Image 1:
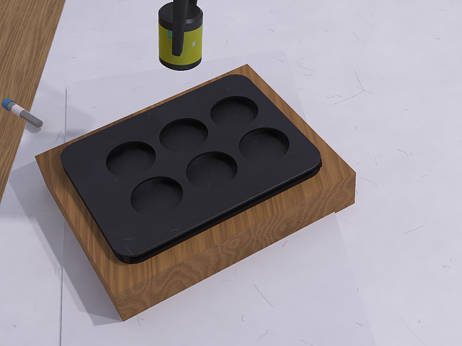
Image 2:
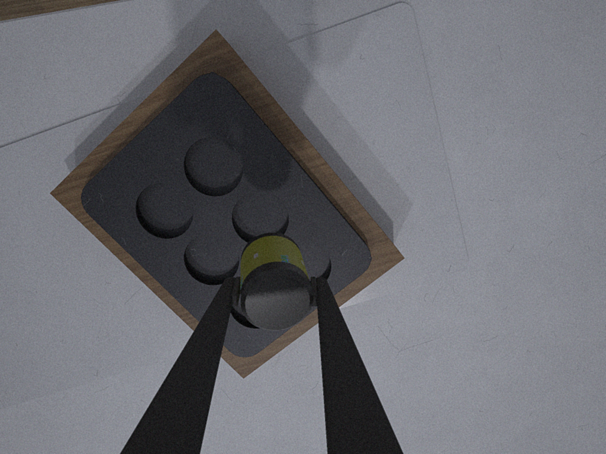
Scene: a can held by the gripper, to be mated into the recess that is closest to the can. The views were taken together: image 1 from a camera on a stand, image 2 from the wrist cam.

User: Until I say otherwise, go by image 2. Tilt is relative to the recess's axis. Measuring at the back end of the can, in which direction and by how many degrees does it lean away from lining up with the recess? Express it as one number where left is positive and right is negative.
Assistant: -9.1°

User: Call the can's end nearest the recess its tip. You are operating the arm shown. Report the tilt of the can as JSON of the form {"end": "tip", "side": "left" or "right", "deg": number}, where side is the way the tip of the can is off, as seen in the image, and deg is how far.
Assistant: {"end": "tip", "side": "left", "deg": 9.1}

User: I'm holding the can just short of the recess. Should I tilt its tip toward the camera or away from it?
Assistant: Away from the camera.

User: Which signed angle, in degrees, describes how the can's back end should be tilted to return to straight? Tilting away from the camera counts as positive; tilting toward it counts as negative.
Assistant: -4.7°

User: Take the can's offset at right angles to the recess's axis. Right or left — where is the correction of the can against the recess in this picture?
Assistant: Left

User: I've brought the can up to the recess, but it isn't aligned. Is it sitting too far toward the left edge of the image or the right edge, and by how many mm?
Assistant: The right edge, 12.1 mm
